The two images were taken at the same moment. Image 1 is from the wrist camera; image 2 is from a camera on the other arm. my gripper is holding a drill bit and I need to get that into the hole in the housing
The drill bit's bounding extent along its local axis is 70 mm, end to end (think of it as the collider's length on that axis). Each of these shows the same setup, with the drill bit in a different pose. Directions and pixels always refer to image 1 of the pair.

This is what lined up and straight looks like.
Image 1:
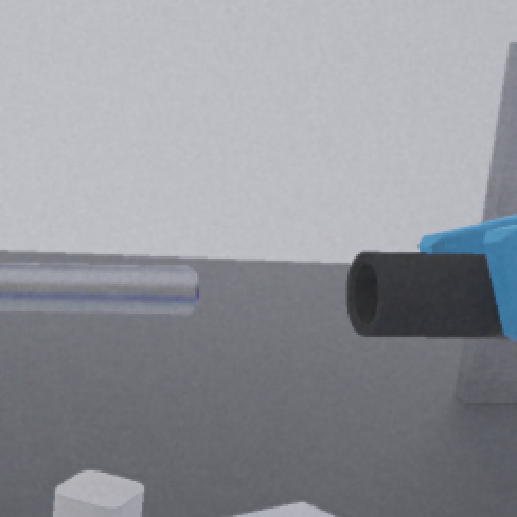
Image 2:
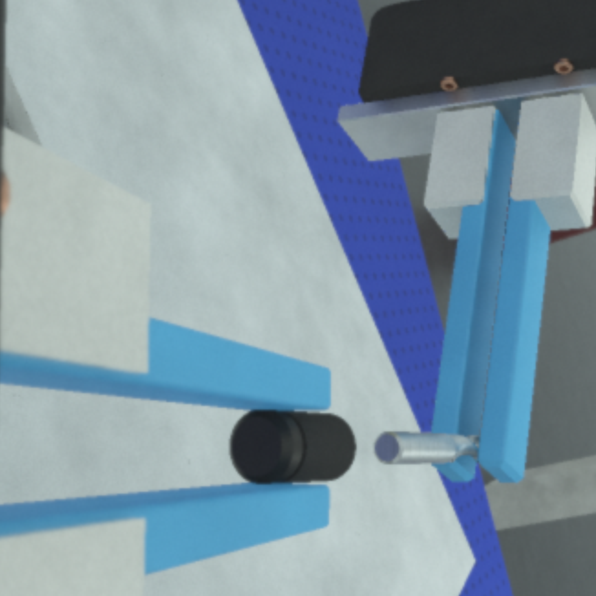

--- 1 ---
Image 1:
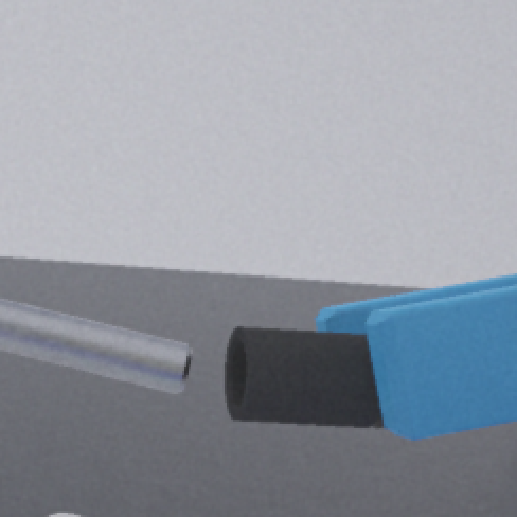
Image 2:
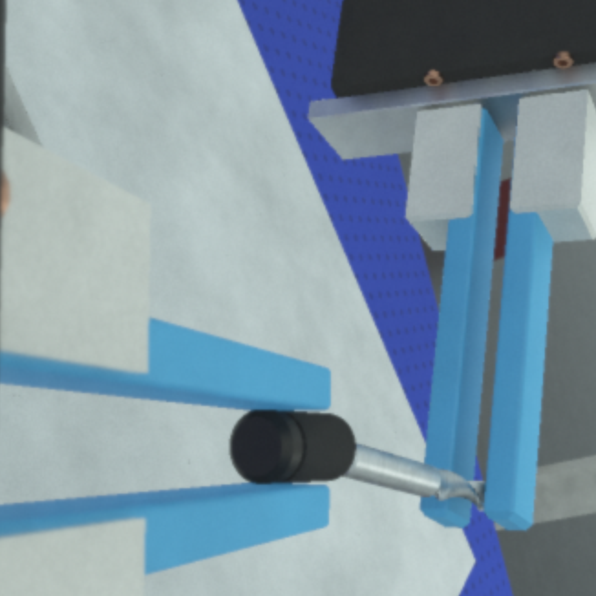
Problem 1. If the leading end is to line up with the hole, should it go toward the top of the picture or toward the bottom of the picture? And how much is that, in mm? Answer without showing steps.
0 mm
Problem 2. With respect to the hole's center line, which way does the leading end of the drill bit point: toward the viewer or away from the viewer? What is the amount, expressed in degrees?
9 degrees toward
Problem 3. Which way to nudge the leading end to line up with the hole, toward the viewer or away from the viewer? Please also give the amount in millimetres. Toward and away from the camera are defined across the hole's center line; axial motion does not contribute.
2 mm toward

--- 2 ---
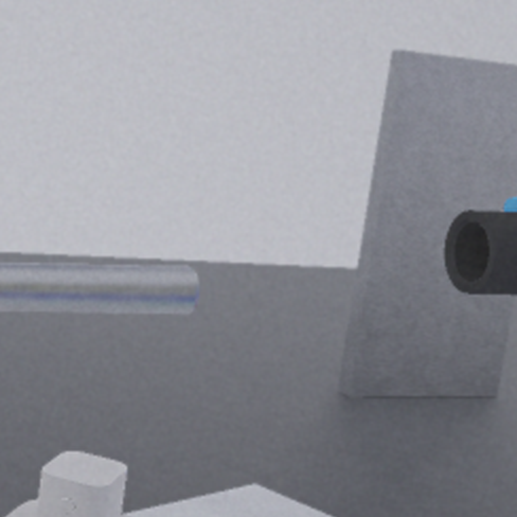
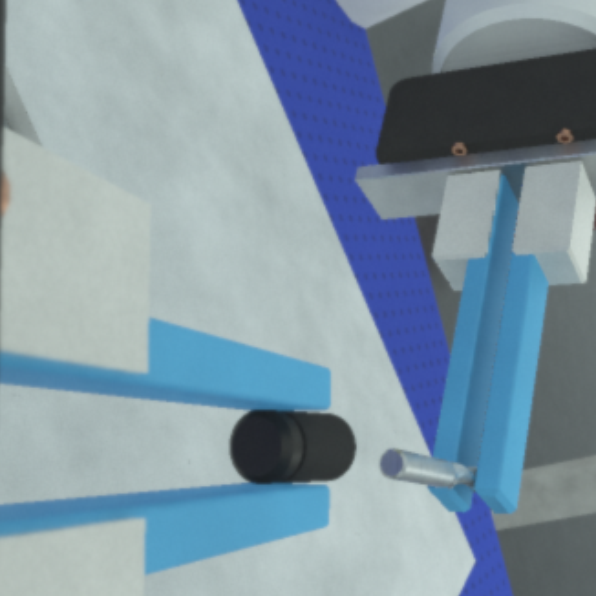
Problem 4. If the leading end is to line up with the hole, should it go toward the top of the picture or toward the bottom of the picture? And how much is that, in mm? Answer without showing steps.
7 mm up
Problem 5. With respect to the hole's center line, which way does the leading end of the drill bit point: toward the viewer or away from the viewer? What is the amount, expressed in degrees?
5 degrees toward
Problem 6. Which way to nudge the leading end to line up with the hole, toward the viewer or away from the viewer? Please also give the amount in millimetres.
3 mm toward

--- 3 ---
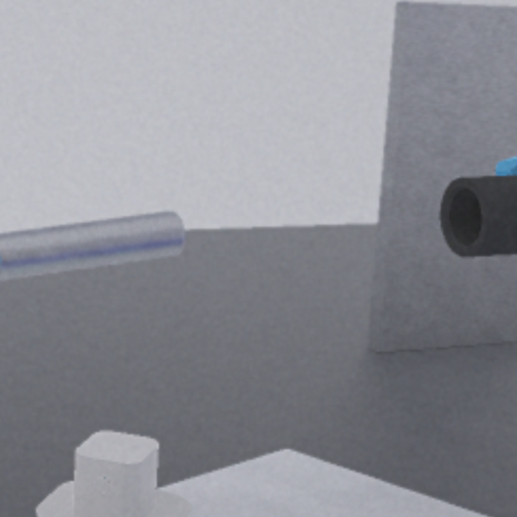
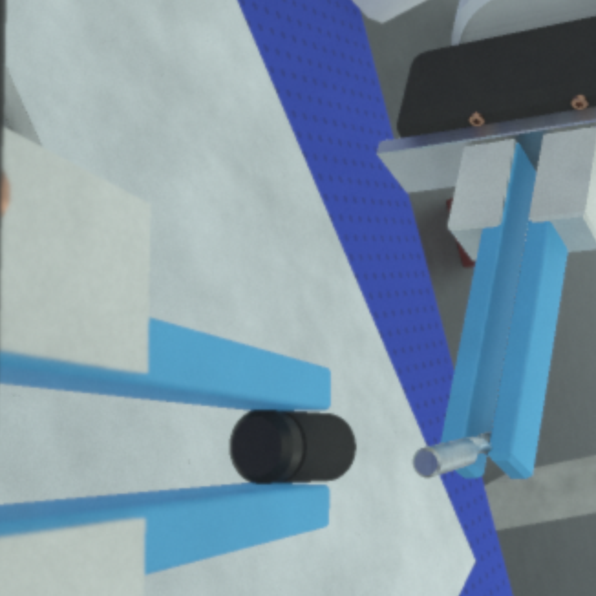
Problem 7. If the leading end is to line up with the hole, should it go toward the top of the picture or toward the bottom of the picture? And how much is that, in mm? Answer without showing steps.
0 mm
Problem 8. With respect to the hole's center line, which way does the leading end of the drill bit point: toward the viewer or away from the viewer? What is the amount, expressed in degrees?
5 degrees away
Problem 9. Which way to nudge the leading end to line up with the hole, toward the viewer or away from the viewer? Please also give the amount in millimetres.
3 mm toward
